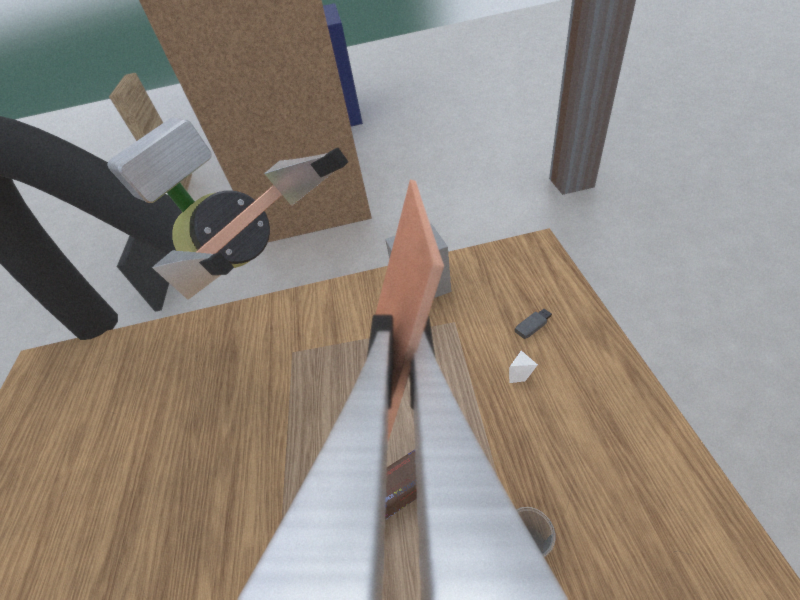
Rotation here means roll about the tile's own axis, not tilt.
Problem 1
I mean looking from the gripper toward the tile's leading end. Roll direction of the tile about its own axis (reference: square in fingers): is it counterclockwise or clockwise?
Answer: Clockwise
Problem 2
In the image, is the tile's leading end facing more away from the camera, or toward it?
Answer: Away
